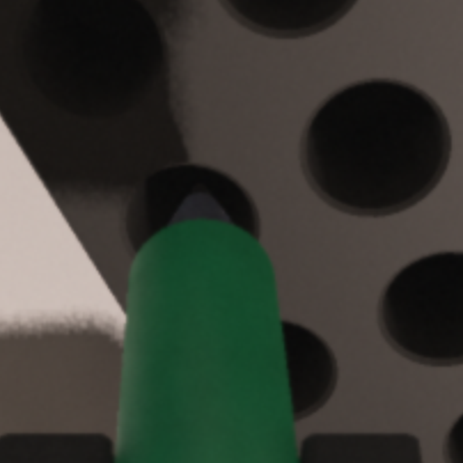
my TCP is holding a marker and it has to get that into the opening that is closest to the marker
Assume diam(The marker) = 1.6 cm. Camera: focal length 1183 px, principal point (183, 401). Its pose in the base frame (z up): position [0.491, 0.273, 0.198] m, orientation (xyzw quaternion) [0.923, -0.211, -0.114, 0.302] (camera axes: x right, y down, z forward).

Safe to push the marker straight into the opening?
Not yet. Tilt the marker's back end 4° left and 3° farther from the camera, pivoting on its leading end. Shift the marker 1 mm left and 8 mm farther from the camera. Then push it straight in.
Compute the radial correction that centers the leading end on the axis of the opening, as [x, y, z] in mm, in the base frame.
[-5.3, -6.6, 0.0]
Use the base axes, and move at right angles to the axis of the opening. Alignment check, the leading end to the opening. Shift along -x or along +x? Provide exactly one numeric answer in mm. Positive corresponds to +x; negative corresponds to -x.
-5
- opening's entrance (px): (189, 227)
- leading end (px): (199, 189)
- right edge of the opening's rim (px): (253, 237)
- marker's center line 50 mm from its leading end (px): (205, 423)
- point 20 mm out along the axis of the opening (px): (176, 308)
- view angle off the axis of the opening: 29°
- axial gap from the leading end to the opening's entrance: 5 mm
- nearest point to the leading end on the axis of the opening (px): (186, 246)
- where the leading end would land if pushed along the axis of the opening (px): (202, 171)
